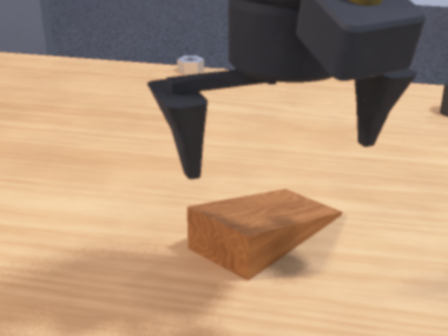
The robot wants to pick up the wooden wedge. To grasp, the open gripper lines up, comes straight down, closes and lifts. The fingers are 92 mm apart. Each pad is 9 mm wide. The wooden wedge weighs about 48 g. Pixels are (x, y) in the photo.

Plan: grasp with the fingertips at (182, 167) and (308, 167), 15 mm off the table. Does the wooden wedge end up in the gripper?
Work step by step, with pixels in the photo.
Way in: clear.
Between the pads: nothing. They close 38 mm to the side of it.
Answer: No
